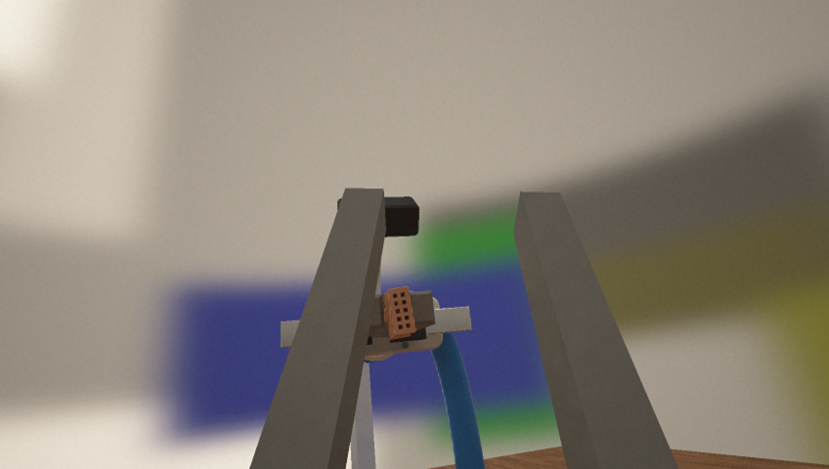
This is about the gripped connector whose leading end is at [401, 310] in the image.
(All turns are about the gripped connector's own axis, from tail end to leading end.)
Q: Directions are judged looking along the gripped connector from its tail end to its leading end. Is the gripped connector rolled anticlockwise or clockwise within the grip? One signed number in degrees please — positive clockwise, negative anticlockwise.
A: 5
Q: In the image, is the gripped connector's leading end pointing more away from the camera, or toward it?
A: Toward
